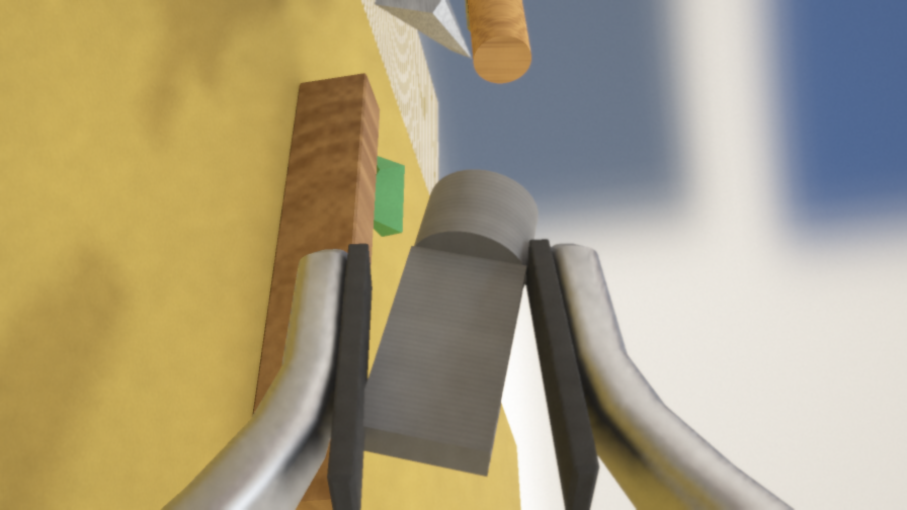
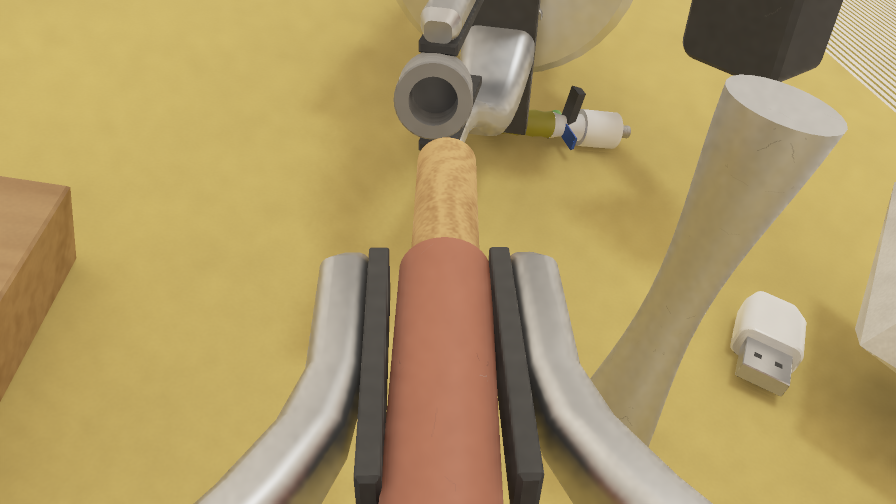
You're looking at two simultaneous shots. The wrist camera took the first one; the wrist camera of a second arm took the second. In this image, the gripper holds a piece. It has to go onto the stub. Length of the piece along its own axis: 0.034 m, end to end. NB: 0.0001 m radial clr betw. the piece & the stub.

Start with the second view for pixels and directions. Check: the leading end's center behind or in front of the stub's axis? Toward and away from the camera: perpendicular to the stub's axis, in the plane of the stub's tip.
Behind

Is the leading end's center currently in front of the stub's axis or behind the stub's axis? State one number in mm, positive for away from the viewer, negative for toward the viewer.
4.5
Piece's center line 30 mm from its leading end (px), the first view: (431, 413)
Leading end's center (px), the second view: (433, 101)
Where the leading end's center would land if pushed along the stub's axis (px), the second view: (429, 187)
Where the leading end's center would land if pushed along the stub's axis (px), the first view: (471, 74)

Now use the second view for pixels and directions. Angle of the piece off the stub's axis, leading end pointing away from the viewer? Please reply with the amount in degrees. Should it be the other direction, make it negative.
-15

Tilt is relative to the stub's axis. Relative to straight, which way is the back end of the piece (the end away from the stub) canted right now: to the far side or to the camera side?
Far side
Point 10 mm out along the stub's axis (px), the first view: (508, 105)
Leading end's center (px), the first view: (483, 208)
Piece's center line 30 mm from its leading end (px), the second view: (438, 67)
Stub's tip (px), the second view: (446, 162)
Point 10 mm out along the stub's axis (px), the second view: (447, 128)
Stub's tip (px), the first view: (502, 60)

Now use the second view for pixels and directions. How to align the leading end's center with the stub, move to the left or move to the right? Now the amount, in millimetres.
Right, 2.5 mm

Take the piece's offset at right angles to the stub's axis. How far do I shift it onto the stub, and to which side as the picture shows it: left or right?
2.5 mm to the right

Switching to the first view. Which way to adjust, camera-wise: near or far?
Near.

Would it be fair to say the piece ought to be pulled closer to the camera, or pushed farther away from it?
pulled

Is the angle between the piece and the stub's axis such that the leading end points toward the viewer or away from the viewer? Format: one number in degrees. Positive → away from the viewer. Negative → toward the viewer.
3

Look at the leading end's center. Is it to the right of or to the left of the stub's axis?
Left

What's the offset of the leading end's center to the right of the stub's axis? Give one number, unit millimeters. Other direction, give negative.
-4.8
